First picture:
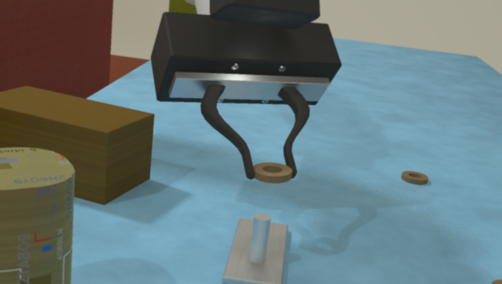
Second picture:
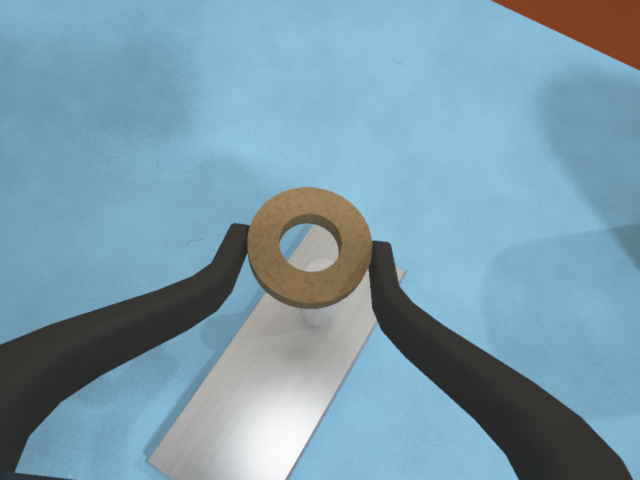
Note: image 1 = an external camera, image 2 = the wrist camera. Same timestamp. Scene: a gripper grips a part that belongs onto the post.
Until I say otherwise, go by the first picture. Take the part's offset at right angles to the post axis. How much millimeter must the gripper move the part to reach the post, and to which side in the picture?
2 mm to the left

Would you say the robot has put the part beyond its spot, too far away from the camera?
Yes

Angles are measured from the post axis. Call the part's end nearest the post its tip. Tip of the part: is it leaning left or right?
Right.

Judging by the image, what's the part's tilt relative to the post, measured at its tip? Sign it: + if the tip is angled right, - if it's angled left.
2.8°
